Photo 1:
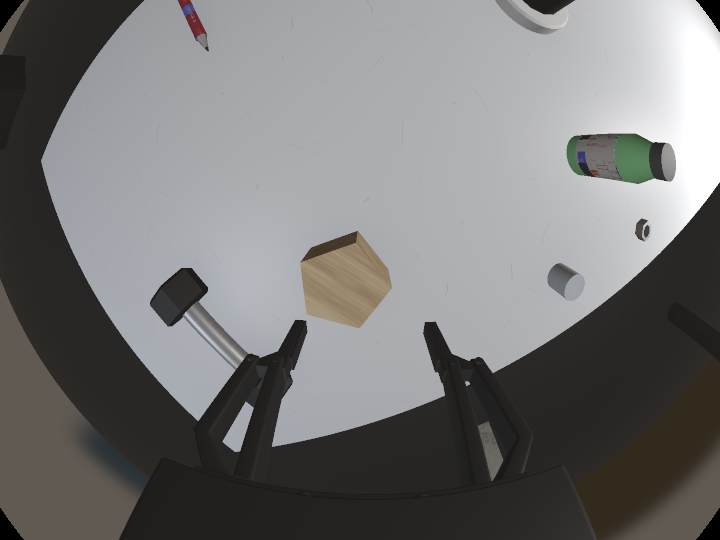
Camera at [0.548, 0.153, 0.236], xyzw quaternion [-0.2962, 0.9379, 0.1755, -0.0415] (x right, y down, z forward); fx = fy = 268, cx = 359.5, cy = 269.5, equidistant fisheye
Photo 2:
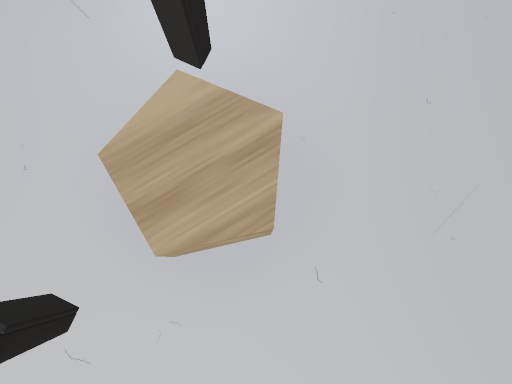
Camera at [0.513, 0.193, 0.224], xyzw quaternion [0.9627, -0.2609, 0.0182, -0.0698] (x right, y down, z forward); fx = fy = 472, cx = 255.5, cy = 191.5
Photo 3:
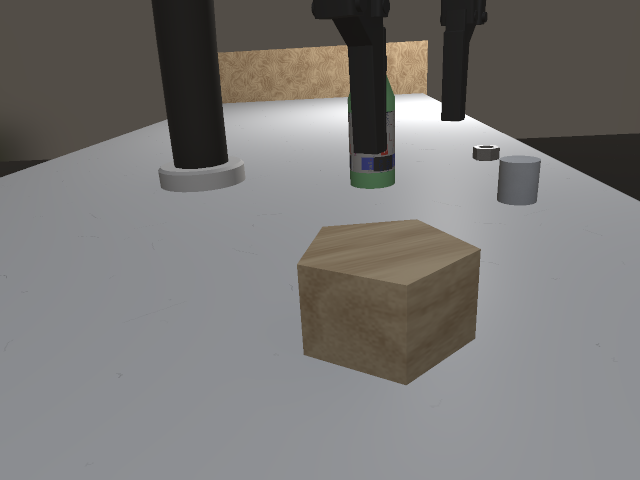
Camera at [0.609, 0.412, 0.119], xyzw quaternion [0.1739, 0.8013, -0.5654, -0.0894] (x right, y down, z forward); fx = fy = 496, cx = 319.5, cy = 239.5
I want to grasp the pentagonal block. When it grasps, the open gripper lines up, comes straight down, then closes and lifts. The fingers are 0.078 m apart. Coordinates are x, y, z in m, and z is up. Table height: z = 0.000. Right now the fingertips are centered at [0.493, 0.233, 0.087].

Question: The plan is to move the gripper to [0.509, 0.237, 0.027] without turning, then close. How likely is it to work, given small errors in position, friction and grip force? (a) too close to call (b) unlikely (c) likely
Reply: c

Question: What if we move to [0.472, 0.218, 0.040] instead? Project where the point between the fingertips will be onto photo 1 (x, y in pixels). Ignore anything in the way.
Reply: [396, 295]

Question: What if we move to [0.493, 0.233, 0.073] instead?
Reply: [365, 317]

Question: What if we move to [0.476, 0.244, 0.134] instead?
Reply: [378, 399]

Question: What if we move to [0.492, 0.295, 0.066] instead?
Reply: [322, 364]
